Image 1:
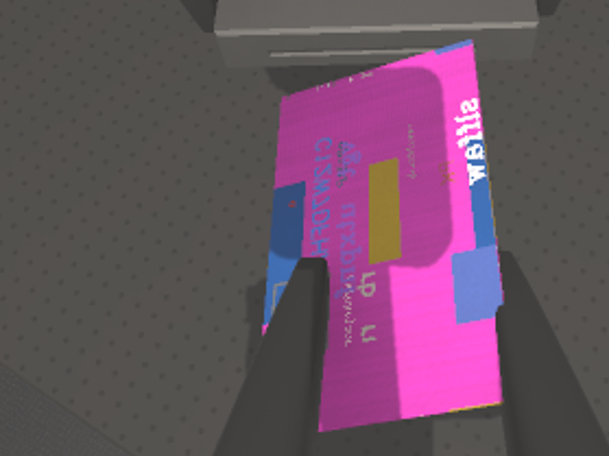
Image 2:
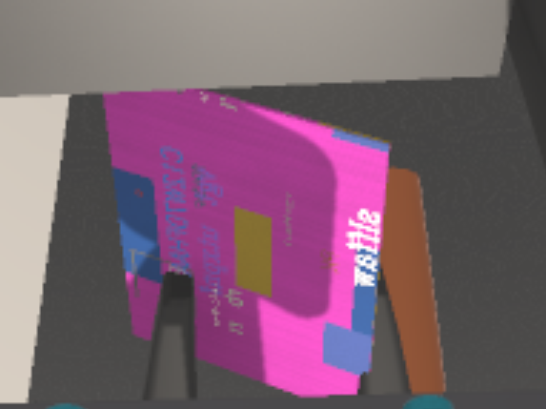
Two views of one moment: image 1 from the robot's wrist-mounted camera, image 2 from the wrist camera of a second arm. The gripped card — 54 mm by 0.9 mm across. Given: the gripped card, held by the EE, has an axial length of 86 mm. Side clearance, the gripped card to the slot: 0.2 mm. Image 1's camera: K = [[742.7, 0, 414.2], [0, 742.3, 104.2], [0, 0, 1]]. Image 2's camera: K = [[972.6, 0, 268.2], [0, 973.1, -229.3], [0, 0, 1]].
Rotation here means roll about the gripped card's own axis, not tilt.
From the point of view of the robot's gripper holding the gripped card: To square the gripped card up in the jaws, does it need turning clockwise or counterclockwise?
Clockwise
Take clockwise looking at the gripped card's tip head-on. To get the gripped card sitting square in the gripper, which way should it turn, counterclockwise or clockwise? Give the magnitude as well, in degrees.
Counterclockwise, 23°
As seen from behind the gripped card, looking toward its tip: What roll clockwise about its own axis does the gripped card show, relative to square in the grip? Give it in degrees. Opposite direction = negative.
-23
